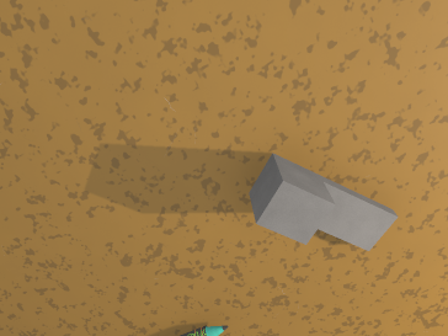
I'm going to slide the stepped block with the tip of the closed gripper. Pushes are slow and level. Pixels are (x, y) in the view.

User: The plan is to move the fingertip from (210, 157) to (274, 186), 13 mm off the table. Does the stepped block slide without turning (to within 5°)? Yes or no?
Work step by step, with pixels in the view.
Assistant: In the view, it goes mostly right.
The center of mass is at (306, 203).
The push's line passes through the center of mass.
Pushing right, through the center of mass, slides it with almost no turn.
Answer: Yes
